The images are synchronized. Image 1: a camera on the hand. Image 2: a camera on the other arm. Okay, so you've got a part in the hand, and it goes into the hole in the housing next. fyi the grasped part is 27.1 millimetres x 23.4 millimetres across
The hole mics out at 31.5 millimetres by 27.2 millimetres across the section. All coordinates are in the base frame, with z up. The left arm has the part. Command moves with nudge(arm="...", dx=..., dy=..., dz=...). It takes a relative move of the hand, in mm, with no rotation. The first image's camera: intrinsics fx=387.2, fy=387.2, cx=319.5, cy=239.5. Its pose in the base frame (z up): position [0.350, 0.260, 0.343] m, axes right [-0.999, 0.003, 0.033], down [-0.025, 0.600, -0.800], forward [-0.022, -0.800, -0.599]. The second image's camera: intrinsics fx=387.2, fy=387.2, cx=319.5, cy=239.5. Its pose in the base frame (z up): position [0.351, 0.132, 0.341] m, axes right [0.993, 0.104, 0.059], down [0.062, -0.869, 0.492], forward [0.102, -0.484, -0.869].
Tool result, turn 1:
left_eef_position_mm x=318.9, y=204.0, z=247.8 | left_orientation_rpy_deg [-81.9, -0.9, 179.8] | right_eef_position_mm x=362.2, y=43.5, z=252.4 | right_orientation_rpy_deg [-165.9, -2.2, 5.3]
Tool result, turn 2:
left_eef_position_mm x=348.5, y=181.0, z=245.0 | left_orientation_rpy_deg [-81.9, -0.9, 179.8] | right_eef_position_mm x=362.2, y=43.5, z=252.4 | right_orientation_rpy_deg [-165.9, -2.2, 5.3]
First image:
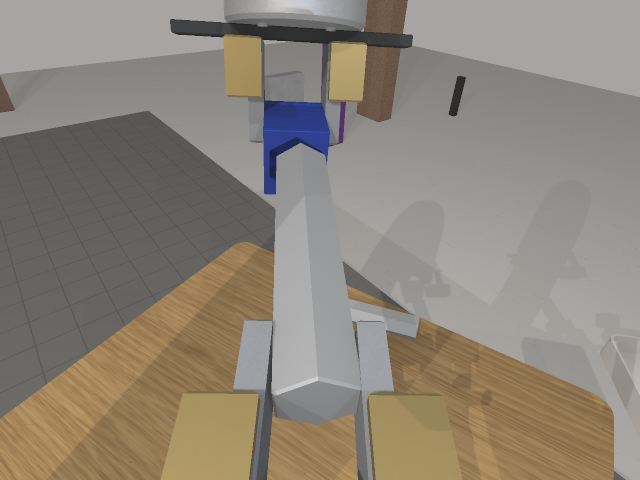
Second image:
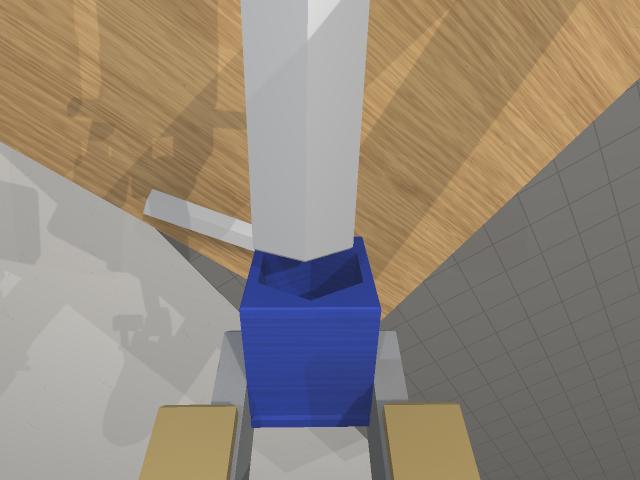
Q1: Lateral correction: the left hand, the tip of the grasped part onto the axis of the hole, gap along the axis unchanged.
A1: nudge(arm="left", dx=2.3, dy=0.0, dz=-4.8)
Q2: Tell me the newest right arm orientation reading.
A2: [-165.9, -2.2, 5.3]
